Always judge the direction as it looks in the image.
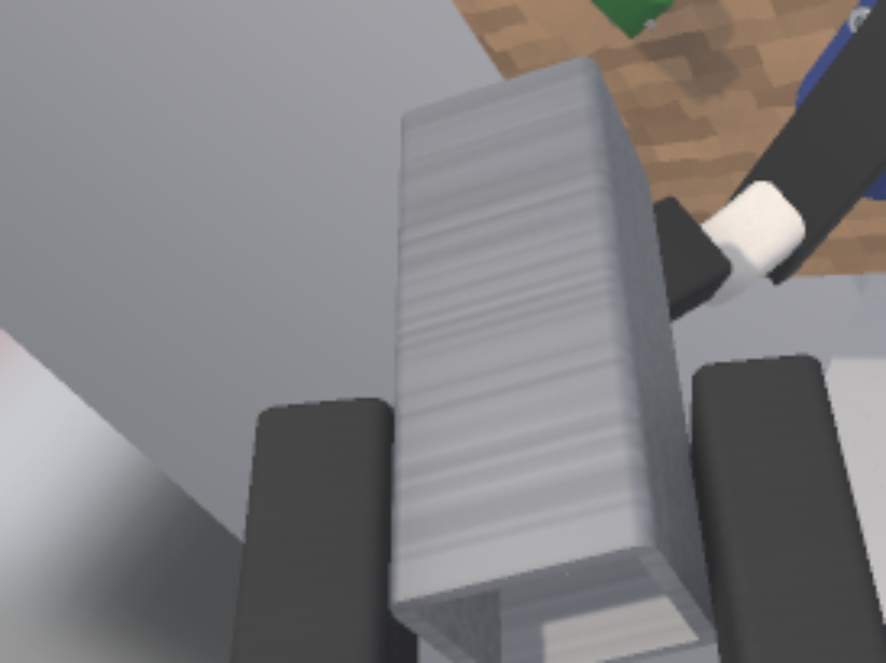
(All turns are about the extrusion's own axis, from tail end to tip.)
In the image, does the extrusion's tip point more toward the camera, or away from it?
away
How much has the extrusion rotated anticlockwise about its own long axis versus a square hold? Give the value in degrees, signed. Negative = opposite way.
16
